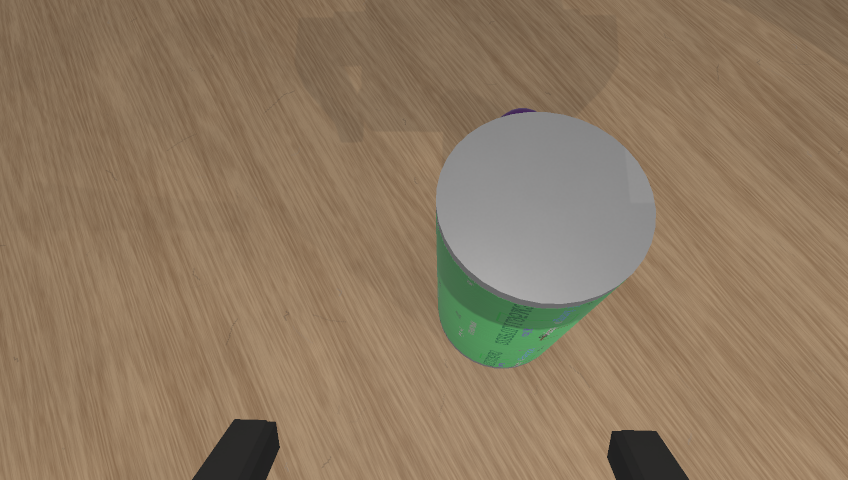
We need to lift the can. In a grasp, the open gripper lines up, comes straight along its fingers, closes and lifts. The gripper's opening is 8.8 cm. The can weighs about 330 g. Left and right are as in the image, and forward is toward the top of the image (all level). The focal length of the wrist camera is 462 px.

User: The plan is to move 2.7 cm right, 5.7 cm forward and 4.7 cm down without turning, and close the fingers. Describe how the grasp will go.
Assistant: It's held firmly, and lifts cleanly.

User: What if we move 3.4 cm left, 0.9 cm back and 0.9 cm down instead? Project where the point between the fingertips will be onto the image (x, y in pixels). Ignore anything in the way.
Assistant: [318, 474]

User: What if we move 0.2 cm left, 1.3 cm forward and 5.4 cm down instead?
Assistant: [436, 403]
